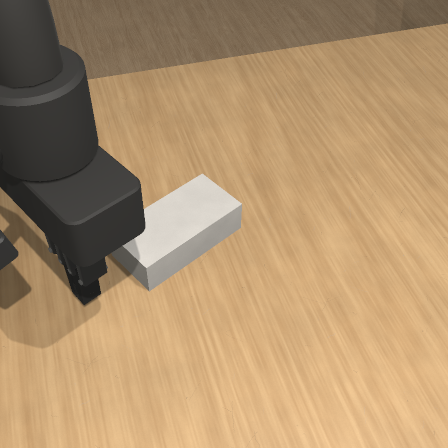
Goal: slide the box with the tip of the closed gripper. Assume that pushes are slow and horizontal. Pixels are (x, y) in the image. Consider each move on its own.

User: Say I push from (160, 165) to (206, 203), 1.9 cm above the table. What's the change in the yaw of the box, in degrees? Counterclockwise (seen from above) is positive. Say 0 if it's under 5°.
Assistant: -23

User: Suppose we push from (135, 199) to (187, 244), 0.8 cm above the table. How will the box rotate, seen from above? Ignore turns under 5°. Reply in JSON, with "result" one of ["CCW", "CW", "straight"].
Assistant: {"result": "straight"}

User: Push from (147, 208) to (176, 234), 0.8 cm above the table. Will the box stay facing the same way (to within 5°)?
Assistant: Yes

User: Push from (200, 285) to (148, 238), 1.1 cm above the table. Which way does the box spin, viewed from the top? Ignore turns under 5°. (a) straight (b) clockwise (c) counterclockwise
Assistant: b

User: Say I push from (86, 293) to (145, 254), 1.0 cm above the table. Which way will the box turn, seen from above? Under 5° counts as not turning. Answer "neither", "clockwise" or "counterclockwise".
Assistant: neither

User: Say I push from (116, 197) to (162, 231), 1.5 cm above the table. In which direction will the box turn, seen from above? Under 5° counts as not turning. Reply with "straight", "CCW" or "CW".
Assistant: CCW

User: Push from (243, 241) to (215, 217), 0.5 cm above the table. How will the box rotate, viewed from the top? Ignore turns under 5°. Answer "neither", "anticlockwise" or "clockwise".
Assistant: anticlockwise

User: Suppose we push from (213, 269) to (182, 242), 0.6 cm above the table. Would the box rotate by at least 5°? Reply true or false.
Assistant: false

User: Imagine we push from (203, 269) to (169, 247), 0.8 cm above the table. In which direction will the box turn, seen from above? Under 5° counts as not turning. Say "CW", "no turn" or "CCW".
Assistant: CW

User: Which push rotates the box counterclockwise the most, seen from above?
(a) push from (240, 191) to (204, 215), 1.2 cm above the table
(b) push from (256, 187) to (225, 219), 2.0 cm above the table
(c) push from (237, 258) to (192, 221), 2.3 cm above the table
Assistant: (c)
